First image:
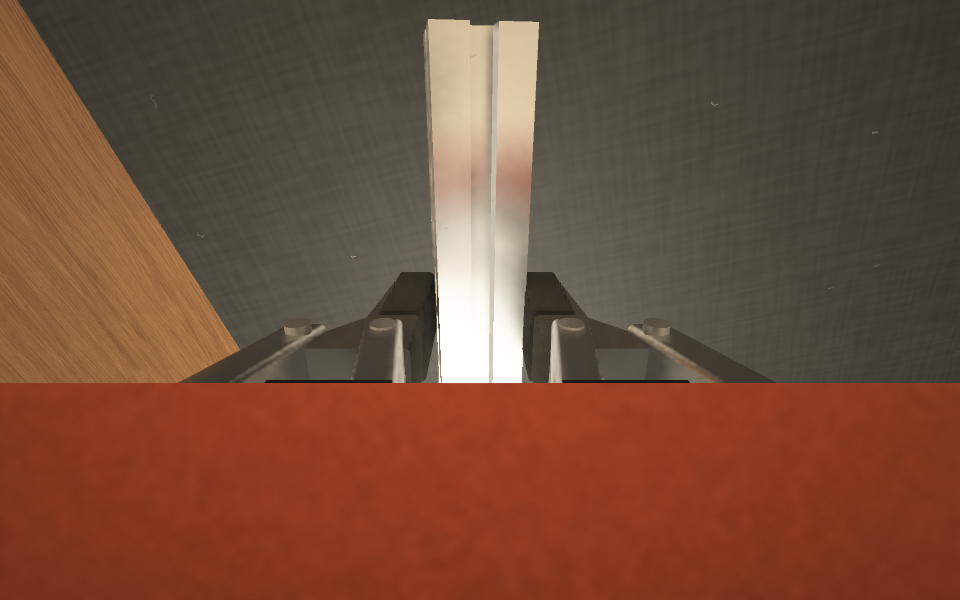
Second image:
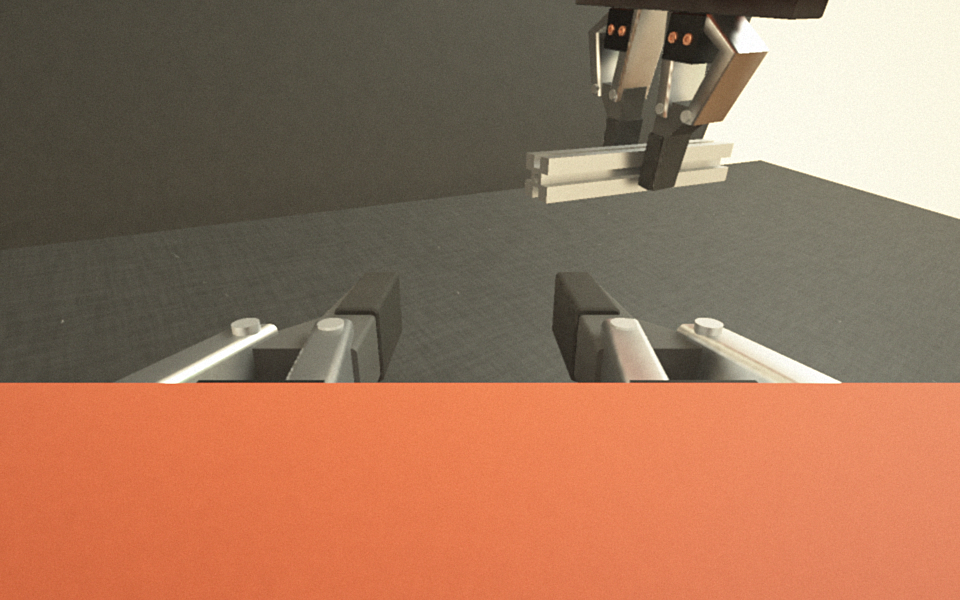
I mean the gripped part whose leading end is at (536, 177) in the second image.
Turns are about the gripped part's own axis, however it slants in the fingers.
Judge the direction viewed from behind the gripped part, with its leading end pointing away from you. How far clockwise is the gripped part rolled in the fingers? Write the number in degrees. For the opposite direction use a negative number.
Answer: +9
